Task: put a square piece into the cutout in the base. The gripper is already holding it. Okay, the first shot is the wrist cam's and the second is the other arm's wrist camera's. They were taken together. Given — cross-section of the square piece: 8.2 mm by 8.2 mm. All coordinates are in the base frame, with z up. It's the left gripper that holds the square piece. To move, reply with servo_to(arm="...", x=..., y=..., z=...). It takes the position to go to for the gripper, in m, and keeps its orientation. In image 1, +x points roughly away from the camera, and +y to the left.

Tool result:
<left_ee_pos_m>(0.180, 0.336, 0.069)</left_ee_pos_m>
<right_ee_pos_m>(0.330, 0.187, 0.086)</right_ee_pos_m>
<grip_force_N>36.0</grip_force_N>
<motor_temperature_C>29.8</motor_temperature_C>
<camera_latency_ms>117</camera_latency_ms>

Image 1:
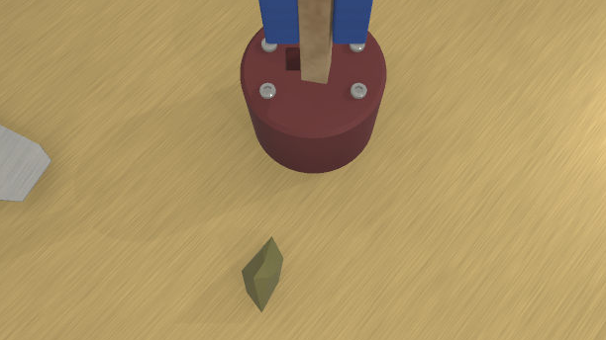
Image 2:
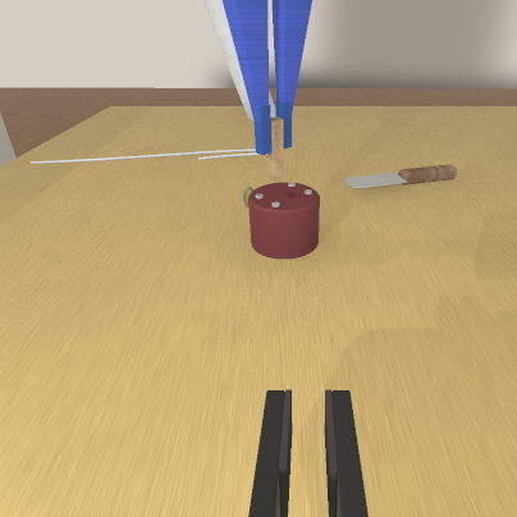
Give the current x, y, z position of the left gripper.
(0.180, 0.336, 0.069)
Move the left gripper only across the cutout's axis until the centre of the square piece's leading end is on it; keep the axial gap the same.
servo_to(arm="left", x=0.192, y=0.341, z=0.069)
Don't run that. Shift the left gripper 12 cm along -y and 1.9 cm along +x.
servo_to(arm="left", x=0.199, y=0.216, z=0.069)
